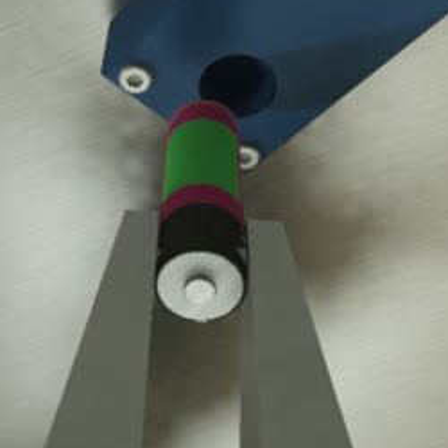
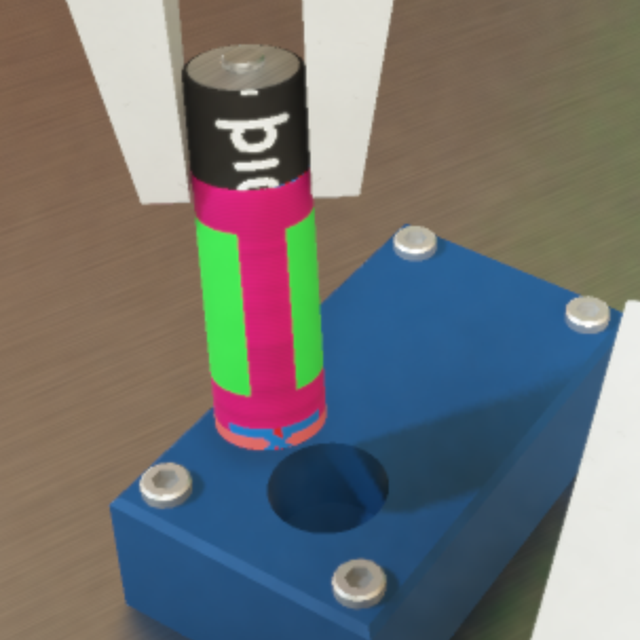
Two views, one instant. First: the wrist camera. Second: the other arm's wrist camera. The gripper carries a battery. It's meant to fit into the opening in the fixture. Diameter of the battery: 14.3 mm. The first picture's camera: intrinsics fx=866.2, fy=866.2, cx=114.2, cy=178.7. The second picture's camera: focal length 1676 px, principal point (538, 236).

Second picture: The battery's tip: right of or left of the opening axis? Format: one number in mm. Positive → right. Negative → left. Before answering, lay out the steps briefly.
Tip at (271, 419), opening at (328, 487)
Gap along the axis ≈ 14.6 mm
Pushed straight in, it lands at (276, 495)
Its miss has a component of 51.8 px left
Scale that way ≈ 7.42 px/mm
Offset = 51.8 / 7.42 = 7.0 mm
Answer: -7.0

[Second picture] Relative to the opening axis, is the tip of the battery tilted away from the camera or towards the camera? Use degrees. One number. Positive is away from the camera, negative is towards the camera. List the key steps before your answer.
Tip at (271, 419)
50 mm back along its center line: (243, 66)
If it were straight, that would be at (247, 103)
The difference has a component of 43.4 px away from the camera
At about 4.94 px/mm, that's 43.4 / 4.94 = 8.8 mm
Its back end leans asin(8.8 / 50) = 10° that way, so its tip points towards the camera
Answer: -10
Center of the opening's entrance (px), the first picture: (237, 87)
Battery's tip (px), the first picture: (203, 131)
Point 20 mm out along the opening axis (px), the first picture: (239, 147)
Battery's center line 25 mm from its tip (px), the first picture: (201, 198)
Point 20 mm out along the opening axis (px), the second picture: (323, 381)
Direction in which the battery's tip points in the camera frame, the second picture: [-0.01, 0.87, 0.49]
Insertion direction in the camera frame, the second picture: [-0.05, 0.77, 0.63]
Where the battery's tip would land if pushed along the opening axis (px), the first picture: (204, 88)
